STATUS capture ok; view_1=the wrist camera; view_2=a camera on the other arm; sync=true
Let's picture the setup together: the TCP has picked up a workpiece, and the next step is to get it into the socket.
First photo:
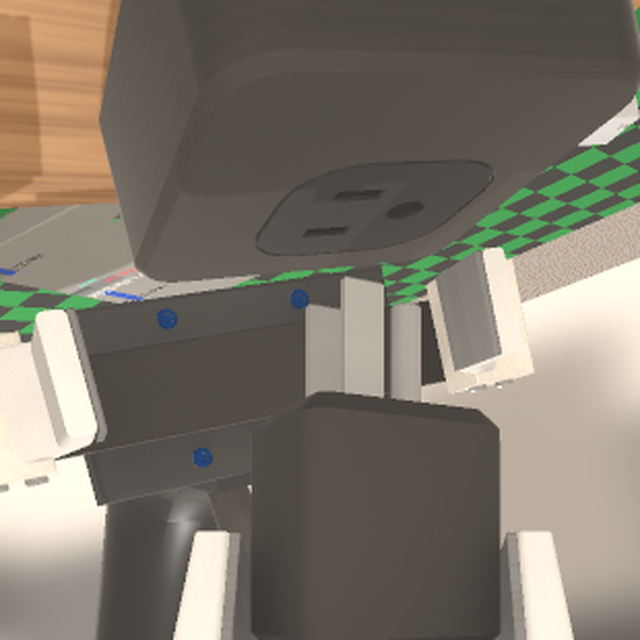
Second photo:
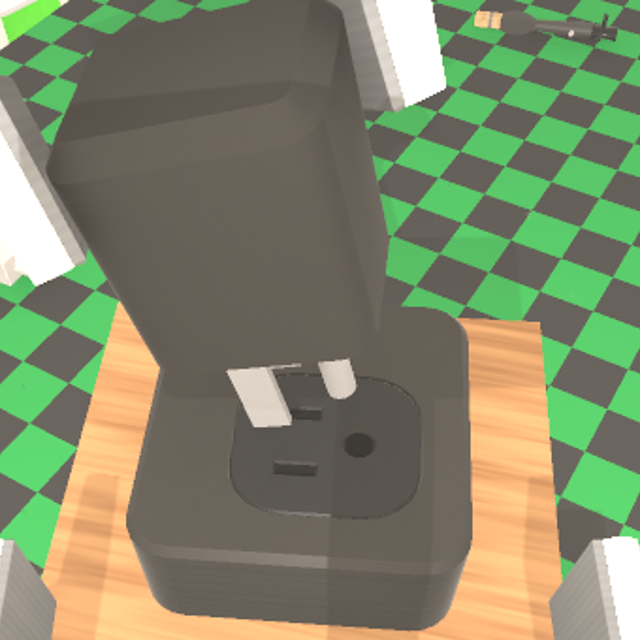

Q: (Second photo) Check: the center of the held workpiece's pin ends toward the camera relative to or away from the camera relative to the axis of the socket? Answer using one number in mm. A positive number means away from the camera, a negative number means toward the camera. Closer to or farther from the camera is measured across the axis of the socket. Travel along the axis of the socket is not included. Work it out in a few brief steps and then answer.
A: The second photo: tip at (308, 392), socket at (326, 441)
The first photo: tip at (373, 299), socket at (372, 212)
Let g be the gap along the axis, d the offset away from the second photo's camera, and s the offset to the right in the second photo
s ≈ -3.2 mm
In the second photo it looks 8.2 mm out along the axis: 0.62 g + 0.79 d + 0.01 s = 8.2
In the first photo it looks 12.0 mm out along the axis: 0.94 g - 0.29 d + 0.14 s = 12.0
Solving: g = 13.2 mm, d = 0.0 mm
Final answer: 0.0

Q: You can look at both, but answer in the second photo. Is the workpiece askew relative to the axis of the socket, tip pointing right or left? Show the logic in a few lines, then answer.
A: Tip at (308, 392)
50 mm back along its center line: (197, 101)
If it were straight, that would be at (305, 89)
The difference has a component of 109.2 px left
At about 8.82 px/mm, that's 109.2 / 8.82 = 12.4 mm
Its tail end leans asin(12.4 / 50) = 14° that way, so its tip points right
Final answer: right

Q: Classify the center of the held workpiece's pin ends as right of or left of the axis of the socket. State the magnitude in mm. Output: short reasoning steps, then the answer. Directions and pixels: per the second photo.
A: Tip at (308, 392), socket at (326, 441)
Gap along the axis ≈ 13.2 mm
Pushed straight in, it lands at (309, 441)
Its miss has a component of 17.7 px left
Scale that way ≈ 5.52 px/mm
Offset = 17.7 / 5.52 = 3.2 mm
Final answer: left, 3.2 mm

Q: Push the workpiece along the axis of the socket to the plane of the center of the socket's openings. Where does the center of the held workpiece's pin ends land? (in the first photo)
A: (353, 214)
